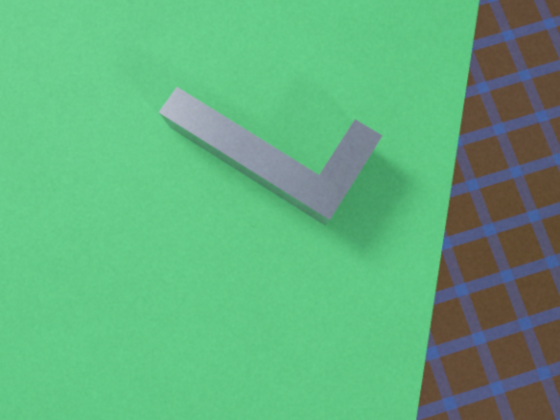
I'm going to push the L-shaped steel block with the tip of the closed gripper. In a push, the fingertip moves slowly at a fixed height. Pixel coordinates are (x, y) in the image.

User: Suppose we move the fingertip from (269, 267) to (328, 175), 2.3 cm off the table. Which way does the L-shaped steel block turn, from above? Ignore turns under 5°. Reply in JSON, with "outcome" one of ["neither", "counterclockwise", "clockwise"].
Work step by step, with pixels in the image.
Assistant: In the image, it goes mostly up.
The center of mass is at (276, 158).
The push's line passes right of the center of mass.
Pushing up, right of the center of mass, turns it counterclockwise.
Answer: {"outcome": "counterclockwise"}
